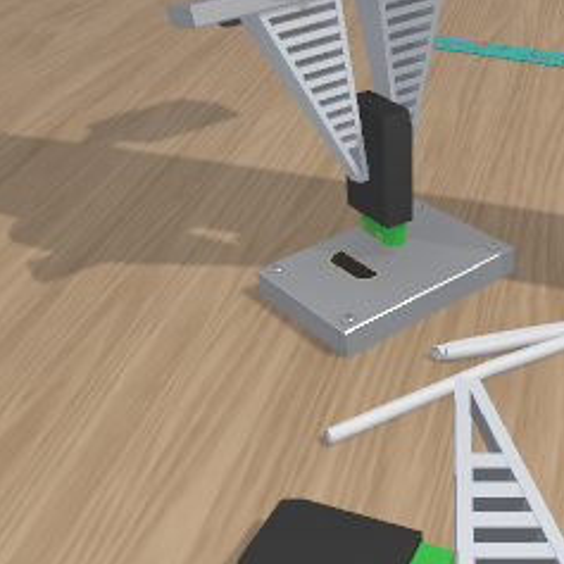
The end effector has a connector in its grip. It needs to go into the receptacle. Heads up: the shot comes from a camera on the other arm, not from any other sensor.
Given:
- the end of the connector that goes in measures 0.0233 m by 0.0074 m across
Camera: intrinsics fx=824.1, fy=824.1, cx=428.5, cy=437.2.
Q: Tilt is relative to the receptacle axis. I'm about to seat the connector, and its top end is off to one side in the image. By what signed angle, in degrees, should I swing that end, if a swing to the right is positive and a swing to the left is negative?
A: -3.5°
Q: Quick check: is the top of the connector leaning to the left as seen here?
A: No.
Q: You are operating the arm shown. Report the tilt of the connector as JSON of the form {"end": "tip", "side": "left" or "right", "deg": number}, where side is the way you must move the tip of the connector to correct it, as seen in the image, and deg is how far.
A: {"end": "tip", "side": "right", "deg": 3.5}
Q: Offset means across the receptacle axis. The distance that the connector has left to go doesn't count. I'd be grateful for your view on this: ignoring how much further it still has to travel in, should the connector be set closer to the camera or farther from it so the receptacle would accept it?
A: closer
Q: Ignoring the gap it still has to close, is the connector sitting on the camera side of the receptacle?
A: No
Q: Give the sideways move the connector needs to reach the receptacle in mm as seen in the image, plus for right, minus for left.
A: -12.2 mm
